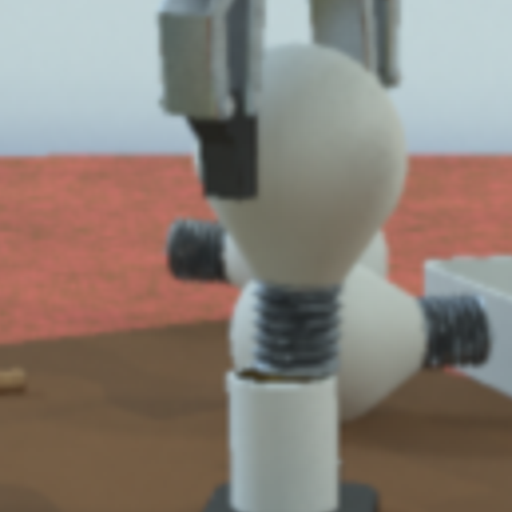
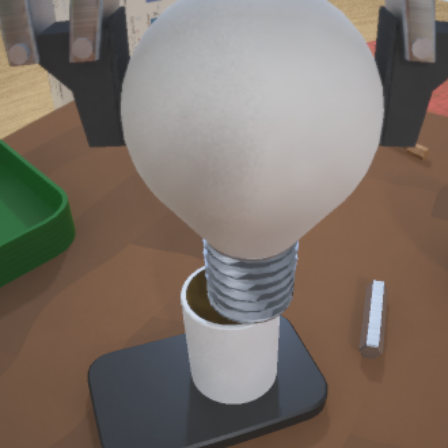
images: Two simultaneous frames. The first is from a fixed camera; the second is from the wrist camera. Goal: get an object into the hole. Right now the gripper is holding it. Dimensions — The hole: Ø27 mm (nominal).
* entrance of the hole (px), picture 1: (282, 374)
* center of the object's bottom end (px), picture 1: (296, 368)
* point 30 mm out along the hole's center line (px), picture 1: (279, 267)
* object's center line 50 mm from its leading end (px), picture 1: (300, 189)
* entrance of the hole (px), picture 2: (230, 291)
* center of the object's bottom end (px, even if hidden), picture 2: (250, 292)
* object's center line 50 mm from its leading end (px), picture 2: (251, 144)
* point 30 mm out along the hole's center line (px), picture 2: (227, 208)
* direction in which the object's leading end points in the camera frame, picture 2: [-0.01, 0.77, 0.64]
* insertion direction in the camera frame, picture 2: [0.00, 0.80, 0.60]
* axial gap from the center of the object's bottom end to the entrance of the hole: 0.8 mm
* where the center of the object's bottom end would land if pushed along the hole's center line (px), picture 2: (250, 294)
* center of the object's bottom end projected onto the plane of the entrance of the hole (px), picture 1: (296, 371)
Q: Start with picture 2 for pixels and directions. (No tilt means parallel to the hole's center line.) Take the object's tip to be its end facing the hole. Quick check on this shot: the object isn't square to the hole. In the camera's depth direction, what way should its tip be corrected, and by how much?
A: Toward the camera, 3°
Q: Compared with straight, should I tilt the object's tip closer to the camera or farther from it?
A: Closer to the camera.
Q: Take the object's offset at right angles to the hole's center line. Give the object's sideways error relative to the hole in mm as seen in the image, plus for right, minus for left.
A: +5.8 mm
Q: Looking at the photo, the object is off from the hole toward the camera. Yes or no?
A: Yes
